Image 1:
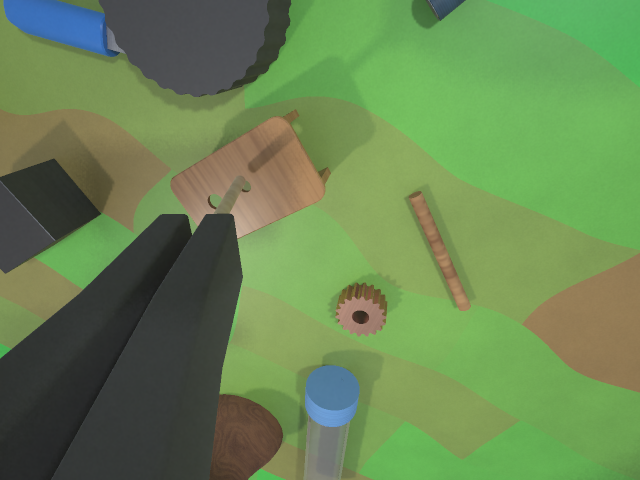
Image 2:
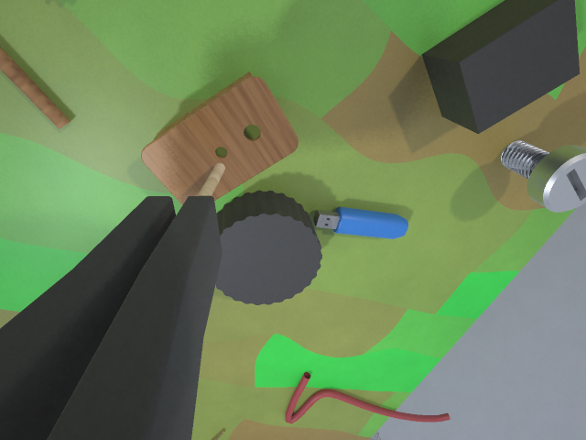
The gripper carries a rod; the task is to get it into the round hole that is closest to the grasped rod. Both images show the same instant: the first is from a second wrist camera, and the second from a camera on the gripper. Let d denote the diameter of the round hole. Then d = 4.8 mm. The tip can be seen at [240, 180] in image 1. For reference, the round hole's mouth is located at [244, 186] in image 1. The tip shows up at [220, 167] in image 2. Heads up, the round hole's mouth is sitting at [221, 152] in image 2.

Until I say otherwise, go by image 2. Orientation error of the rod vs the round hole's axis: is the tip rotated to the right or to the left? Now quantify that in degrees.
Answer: Right, 10°

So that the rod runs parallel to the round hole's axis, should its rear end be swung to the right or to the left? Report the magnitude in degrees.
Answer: Right, 10°

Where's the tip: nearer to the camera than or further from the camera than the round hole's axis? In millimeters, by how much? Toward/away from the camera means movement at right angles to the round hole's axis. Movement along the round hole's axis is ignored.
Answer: Further, 4.2 mm
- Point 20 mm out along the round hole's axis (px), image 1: [222, 207]
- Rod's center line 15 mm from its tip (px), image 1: [230, 197]
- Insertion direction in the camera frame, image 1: [0.20, -0.47, 0.86]
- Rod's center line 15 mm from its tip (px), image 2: [211, 183]
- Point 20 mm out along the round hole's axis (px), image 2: [220, 172]
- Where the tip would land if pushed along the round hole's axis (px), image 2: [220, 162]
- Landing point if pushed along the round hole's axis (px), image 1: [245, 176]

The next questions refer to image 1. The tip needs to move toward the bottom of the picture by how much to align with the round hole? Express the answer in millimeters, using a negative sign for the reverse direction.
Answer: 4.1
